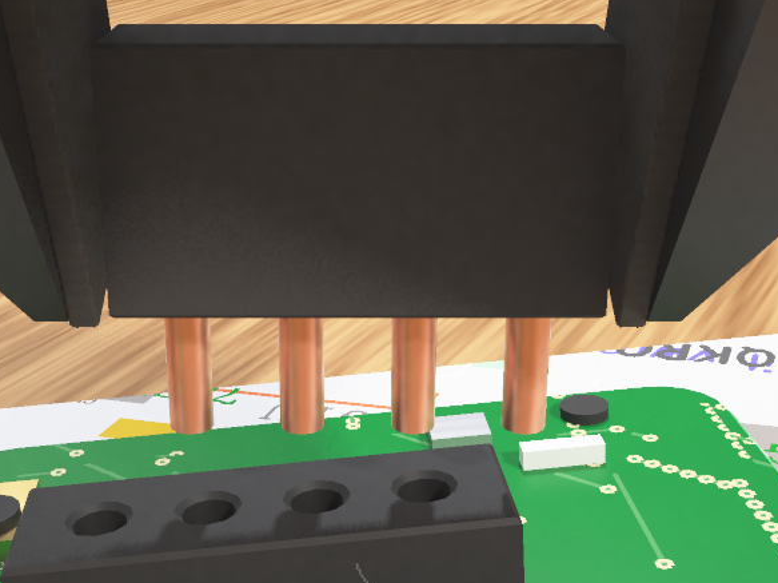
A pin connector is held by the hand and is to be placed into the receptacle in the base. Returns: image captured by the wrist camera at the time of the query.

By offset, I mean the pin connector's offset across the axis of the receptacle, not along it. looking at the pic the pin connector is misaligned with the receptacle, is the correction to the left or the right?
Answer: to the left

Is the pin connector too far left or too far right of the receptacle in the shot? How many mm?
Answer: Right, 7.5 mm

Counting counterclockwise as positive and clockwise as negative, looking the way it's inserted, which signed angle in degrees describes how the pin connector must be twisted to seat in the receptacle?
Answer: 4°

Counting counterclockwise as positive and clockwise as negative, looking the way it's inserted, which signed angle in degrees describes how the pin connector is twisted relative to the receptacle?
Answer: -4°

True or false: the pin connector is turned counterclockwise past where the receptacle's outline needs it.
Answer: False

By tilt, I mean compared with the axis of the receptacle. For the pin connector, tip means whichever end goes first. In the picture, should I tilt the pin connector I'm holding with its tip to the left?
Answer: No
